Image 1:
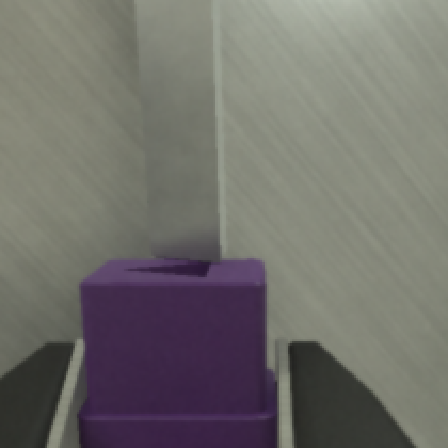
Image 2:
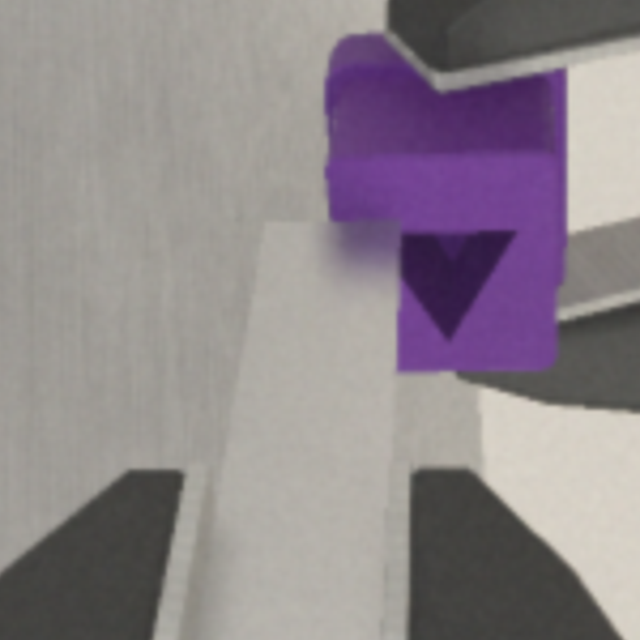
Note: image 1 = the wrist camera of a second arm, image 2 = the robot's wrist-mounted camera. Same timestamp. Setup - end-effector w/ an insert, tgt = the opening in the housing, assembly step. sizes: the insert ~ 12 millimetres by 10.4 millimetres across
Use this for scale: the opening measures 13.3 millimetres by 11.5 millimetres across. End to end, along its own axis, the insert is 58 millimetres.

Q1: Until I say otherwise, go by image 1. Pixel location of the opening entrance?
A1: (179, 269)
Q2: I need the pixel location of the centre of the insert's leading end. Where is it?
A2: (199, 257)
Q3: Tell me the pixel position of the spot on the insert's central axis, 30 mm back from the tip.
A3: (189, 21)
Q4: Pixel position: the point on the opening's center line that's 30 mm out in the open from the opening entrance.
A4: (169, 11)
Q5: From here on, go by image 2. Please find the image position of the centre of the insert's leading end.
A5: (335, 254)
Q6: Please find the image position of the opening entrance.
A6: (445, 270)
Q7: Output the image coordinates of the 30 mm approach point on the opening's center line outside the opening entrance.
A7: (435, 469)
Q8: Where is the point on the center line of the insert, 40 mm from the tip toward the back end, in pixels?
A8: (307, 542)
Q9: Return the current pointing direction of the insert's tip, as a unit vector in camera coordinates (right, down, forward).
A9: [-0.02, -0.67, 0.74]
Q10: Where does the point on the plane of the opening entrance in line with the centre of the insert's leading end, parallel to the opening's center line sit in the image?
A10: (335, 253)
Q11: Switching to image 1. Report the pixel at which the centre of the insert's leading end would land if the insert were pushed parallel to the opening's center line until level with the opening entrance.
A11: (199, 258)
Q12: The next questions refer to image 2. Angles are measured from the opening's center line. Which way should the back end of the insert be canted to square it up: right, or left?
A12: It should be canted left.
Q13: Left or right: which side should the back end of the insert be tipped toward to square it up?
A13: Left
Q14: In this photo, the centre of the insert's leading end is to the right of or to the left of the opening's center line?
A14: Left
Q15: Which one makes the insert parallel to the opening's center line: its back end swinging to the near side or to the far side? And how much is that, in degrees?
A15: Near side, 0.4 degrees
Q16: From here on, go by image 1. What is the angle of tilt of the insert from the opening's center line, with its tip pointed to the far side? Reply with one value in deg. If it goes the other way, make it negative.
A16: 1.6
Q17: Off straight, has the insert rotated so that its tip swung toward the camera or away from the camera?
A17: Away from the camera
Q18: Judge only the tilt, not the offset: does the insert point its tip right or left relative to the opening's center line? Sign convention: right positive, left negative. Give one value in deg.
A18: 0.8
